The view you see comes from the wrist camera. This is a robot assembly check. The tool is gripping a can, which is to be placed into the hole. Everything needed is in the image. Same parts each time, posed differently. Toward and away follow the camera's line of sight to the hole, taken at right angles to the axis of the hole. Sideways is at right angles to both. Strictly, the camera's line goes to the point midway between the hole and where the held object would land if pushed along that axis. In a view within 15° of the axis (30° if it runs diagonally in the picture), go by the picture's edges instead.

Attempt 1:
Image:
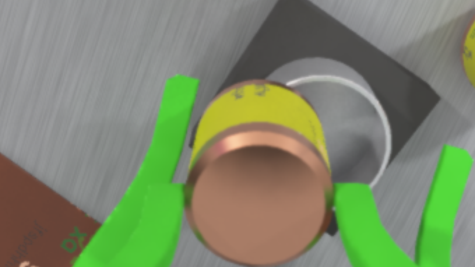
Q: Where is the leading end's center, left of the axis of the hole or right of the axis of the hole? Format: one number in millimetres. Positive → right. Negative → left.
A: -15

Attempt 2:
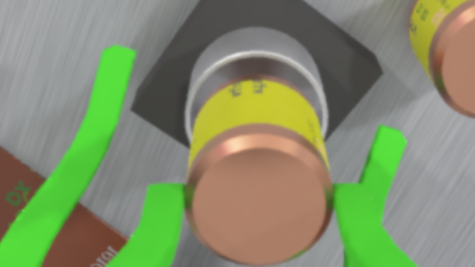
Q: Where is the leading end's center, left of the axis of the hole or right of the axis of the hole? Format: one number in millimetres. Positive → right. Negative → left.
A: 0

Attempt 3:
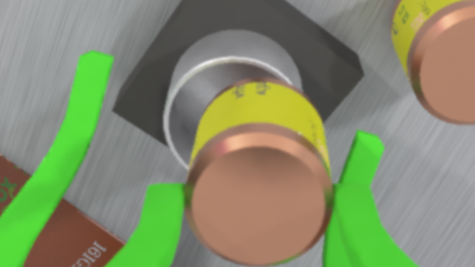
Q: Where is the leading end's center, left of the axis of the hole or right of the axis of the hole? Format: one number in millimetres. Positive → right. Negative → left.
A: +7

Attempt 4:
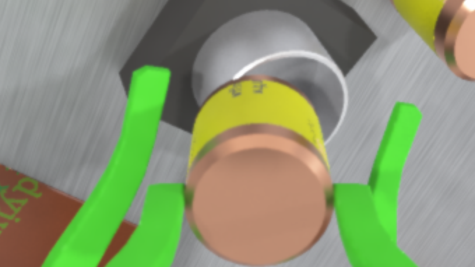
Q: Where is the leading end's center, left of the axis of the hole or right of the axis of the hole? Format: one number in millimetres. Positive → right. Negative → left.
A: -8

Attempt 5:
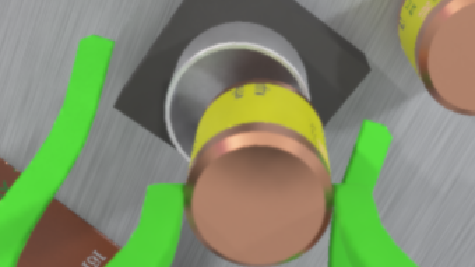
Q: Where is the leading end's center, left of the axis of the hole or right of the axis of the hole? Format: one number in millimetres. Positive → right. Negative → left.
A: +6

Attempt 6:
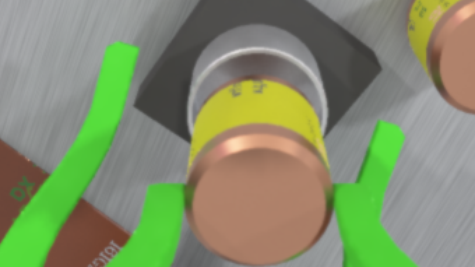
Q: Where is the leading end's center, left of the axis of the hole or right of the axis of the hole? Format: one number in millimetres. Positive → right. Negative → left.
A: 0
